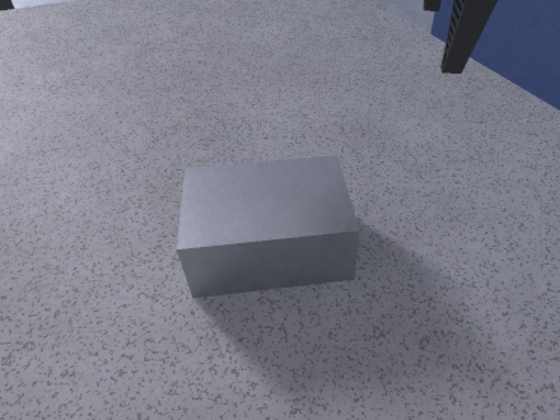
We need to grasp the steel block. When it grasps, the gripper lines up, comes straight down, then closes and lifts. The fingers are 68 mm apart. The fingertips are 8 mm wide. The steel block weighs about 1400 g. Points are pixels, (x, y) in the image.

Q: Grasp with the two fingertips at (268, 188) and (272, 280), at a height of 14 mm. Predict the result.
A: It's held firmly, and lifts cleanly.
